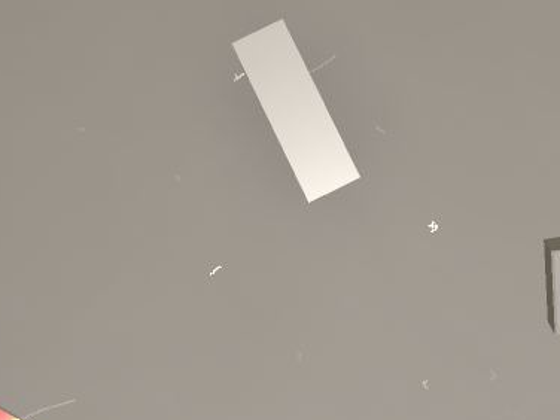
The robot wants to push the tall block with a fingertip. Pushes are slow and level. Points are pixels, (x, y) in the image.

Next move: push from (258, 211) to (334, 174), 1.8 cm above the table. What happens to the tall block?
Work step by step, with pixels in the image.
In the image, it goes mostly right.
The center of mass is at (296, 114).
The push's line passes below the center of mass.
Pushing right, below the center of mass, turns it counterclockwise.
Answer: It slides, and turns counterclockwise by about 35° (seen from above).
